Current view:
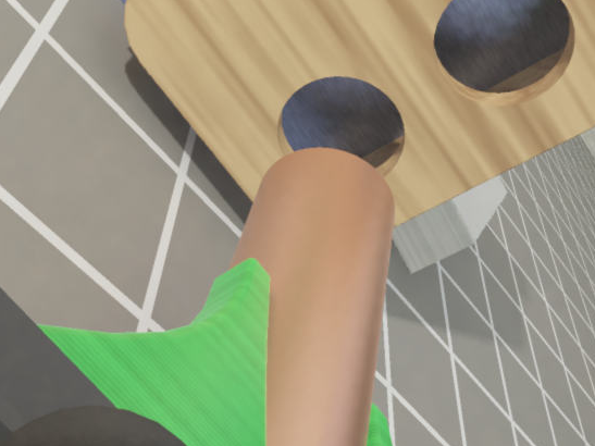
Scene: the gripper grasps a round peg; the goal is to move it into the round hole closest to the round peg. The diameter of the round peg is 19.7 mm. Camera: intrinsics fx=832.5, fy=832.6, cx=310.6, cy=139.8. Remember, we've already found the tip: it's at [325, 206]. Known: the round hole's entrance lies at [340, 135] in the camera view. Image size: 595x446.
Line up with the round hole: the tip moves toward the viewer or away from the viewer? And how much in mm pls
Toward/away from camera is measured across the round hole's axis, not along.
Away, 4.4 mm
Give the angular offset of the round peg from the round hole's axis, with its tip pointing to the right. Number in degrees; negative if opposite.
2.1
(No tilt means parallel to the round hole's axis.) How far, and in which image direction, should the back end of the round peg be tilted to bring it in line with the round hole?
2.1° to the right
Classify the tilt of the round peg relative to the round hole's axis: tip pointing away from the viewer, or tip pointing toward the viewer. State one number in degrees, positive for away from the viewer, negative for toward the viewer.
-4.3
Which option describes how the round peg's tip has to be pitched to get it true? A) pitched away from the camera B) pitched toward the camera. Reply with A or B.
A
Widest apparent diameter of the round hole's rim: 128 px
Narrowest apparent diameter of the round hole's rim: 113 px
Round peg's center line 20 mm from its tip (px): [302, 302]
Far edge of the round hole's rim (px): [330, 189]
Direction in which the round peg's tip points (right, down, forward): [0.16, -0.52, 0.84]
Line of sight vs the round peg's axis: 36.9 deg
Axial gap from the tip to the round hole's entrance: 30.7 mm
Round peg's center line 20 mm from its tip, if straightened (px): [309, 294]
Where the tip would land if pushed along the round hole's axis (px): [342, 112]
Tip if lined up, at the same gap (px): [323, 232]
